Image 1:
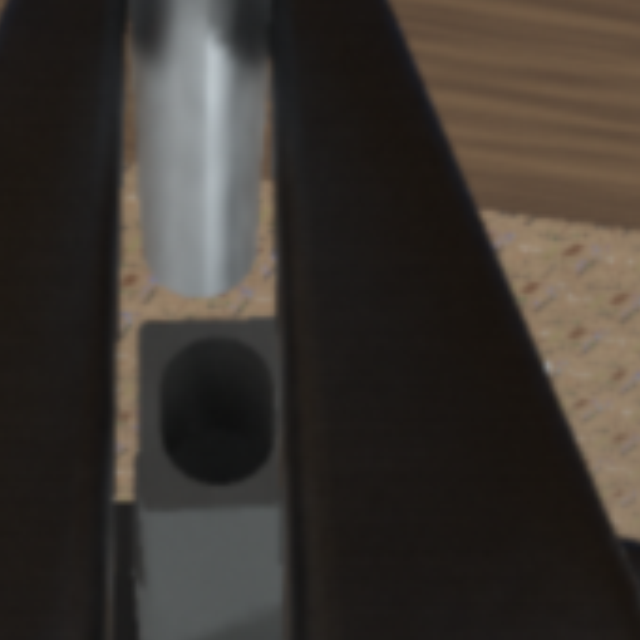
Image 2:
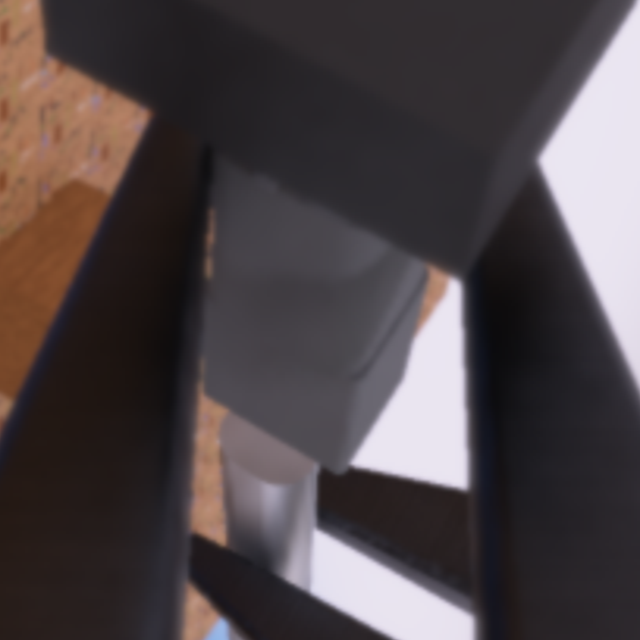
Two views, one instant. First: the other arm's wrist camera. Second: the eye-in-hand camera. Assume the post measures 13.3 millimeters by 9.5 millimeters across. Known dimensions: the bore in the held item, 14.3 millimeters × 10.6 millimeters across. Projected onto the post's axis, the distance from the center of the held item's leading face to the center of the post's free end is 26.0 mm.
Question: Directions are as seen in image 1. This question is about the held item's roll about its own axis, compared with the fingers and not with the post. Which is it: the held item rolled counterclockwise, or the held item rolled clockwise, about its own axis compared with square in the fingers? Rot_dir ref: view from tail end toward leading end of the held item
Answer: Clockwise

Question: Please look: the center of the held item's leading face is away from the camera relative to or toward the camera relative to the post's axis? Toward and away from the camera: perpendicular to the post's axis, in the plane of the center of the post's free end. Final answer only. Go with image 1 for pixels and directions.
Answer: Toward

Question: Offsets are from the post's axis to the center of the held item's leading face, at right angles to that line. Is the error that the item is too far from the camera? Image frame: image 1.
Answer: No

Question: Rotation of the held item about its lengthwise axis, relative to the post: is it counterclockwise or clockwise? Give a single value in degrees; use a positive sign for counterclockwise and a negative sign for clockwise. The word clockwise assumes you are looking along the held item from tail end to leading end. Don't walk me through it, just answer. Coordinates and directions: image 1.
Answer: 4

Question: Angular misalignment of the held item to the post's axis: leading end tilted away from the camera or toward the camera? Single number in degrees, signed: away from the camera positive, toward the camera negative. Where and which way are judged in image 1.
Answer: 3
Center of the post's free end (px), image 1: [198, 223]
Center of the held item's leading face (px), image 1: [217, 409]
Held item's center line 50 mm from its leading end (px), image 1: [216, 598]
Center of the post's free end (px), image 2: [268, 441]
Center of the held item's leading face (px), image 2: [304, 383]
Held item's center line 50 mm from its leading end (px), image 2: [335, 142]
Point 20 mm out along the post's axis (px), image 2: [268, 370]
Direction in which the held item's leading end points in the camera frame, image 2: [-0.08, 0.56, 0.82]
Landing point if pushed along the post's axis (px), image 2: [301, 474]
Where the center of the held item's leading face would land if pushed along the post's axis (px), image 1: [220, 288]
